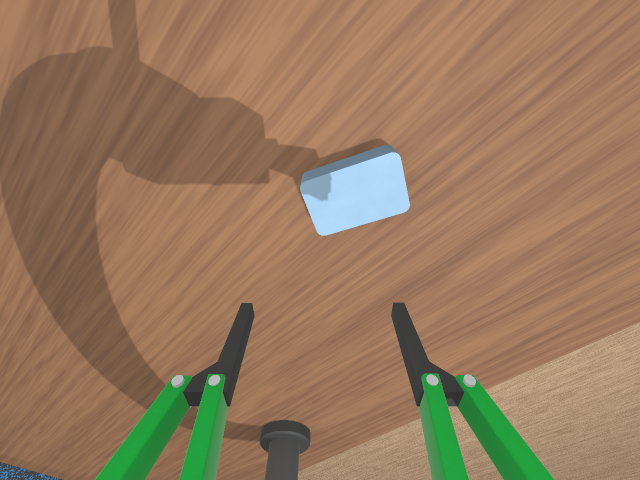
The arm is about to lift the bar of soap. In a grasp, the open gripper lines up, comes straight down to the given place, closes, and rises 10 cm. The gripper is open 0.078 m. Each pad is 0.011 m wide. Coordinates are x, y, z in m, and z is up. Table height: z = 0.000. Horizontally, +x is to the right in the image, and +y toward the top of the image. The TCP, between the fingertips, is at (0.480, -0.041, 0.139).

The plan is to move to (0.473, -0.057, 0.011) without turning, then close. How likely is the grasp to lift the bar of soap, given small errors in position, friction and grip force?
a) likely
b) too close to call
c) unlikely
c

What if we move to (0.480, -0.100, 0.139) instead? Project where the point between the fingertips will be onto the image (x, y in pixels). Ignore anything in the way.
(322, 372)

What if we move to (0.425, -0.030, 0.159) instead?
(207, 323)

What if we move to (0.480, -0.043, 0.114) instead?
(322, 283)

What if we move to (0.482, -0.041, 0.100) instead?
(324, 267)
